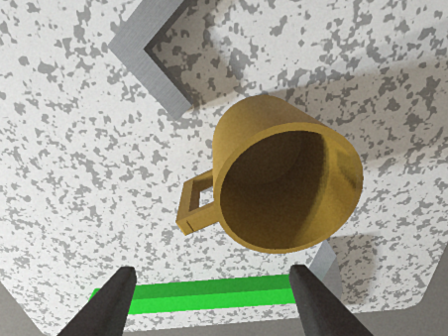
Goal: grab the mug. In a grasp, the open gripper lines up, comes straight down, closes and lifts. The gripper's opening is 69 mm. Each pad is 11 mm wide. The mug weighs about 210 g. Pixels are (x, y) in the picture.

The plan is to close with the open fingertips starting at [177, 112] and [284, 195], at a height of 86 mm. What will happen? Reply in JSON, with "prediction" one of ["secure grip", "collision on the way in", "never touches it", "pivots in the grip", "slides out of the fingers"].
{"prediction": "secure grip"}
